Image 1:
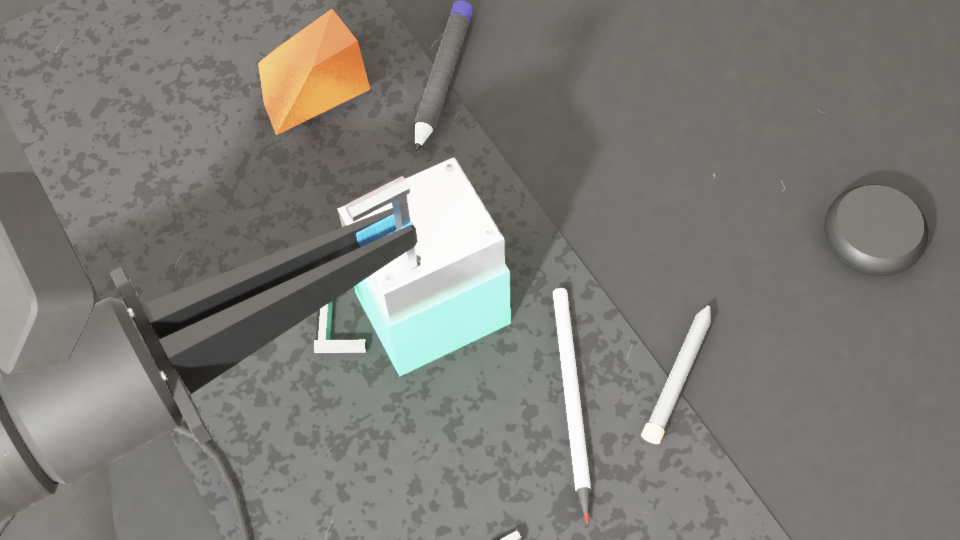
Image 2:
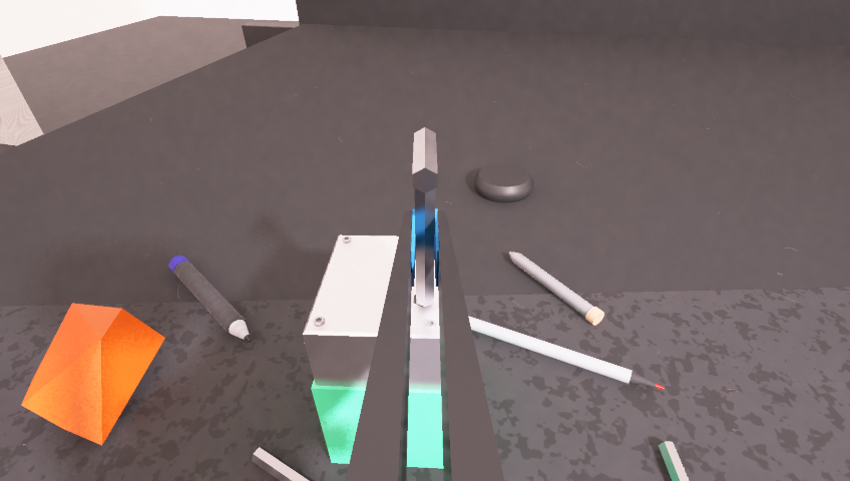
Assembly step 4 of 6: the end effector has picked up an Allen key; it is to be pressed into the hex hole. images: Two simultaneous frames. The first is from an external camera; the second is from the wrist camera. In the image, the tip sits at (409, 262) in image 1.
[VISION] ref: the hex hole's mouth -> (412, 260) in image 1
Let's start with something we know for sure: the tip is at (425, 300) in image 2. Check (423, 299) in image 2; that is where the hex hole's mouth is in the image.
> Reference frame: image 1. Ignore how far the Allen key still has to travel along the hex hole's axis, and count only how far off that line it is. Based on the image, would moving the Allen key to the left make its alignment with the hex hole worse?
Yes
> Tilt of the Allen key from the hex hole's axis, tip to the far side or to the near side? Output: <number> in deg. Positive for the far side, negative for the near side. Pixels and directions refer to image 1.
1.2
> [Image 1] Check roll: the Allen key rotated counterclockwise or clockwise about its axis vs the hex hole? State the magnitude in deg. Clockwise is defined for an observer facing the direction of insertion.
3.5° counterclockwise
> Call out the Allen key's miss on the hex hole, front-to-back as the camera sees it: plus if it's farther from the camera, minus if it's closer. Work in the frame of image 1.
-1 mm
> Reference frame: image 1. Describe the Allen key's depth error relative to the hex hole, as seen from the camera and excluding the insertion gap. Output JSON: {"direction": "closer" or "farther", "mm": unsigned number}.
{"direction": "closer", "mm": 1}
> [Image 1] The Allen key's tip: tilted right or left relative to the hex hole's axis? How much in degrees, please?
0.5° left
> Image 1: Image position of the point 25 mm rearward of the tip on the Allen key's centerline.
(405, 237)
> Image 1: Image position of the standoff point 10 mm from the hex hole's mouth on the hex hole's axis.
(411, 250)
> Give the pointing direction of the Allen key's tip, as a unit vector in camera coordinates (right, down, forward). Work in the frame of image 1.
[0.02, 0.46, 0.89]
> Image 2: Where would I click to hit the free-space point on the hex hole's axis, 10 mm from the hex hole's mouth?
(422, 280)
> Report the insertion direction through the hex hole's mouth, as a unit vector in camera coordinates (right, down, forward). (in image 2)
[0.02, 0.81, 0.59]
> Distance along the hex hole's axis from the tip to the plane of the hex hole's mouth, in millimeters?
1 mm
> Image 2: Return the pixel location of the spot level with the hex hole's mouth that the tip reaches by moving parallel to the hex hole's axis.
(425, 302)
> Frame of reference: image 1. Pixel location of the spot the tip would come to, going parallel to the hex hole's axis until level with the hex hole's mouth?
(409, 264)
